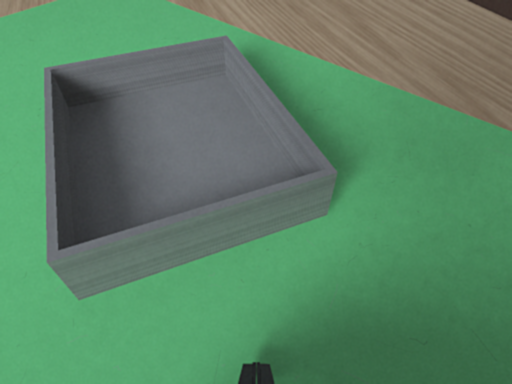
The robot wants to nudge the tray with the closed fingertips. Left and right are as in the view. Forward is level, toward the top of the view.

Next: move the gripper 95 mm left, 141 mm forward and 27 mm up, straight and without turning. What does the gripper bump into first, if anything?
The tray

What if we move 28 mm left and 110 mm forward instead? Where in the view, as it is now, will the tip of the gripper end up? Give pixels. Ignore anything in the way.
(207, 165)

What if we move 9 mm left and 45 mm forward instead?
(236, 263)

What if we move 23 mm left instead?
(193, 371)

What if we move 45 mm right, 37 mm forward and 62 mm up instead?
(404, 181)

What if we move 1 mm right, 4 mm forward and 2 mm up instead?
(260, 358)
